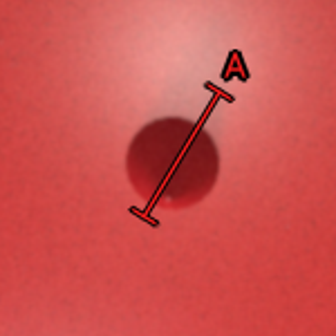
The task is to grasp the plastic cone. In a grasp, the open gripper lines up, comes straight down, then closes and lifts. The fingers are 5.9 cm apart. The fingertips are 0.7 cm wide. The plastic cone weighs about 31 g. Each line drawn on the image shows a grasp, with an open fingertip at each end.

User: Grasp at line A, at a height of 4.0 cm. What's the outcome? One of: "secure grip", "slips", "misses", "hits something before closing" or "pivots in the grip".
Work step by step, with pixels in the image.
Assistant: Open fingertips: [144, 216] and [219, 92]
Way in: clear.
The fingers overlap it by 2.5 cm from their tips.
Width at the pads: 1.7 cm
Once gripped, the pads press on it about 20° from head-on.
Weight: about 31 g
Center of mass: [171, 172], 0.2 cm horizontally from the middle of where it's gripped
The pads can hold that.
Answer: secure grip
